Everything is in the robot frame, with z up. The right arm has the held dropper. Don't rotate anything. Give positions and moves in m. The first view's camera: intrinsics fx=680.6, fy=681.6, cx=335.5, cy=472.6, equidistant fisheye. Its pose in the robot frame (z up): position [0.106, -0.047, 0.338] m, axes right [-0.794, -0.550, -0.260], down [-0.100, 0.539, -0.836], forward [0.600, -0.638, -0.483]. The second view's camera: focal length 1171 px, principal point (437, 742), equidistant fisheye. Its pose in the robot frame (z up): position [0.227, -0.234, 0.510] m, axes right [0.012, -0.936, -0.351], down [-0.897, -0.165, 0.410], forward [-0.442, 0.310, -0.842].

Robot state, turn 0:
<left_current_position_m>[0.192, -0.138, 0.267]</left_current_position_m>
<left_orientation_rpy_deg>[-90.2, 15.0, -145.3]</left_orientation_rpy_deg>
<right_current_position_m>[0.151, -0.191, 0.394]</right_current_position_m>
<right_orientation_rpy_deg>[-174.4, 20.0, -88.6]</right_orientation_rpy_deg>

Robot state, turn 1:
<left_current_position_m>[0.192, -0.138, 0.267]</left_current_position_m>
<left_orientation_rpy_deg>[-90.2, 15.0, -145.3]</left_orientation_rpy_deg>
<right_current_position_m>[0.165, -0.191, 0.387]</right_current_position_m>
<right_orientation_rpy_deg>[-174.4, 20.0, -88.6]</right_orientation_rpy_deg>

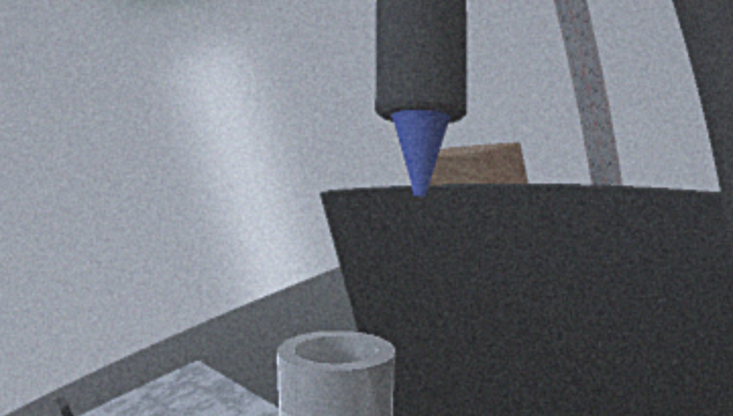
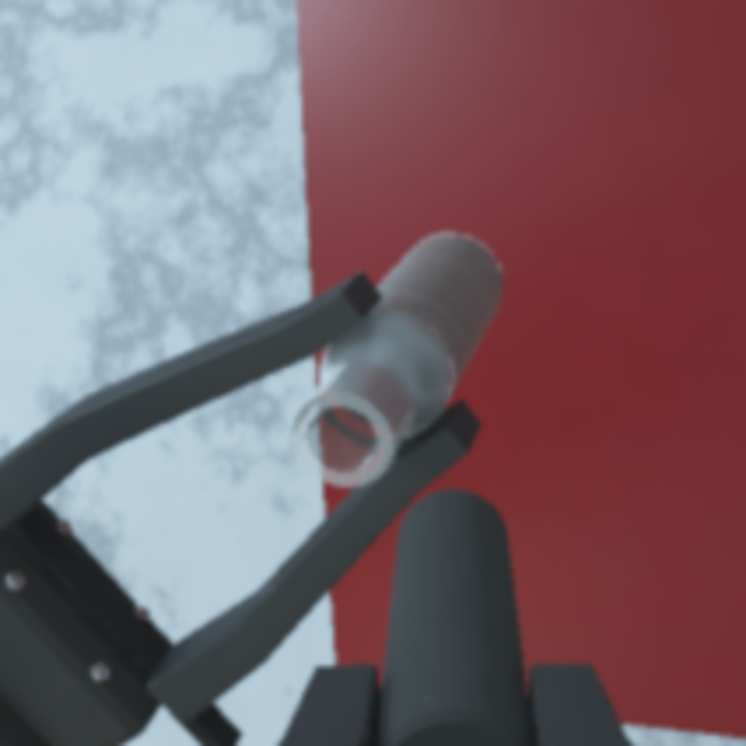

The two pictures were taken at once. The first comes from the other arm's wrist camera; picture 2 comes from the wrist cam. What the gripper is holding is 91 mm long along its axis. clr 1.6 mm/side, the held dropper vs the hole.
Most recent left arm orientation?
[-90.2, 15.0, -145.3]
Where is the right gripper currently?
[0.165, -0.191, 0.387]
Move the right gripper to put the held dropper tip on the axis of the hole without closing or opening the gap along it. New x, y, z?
[0.166, -0.164, 0.391]
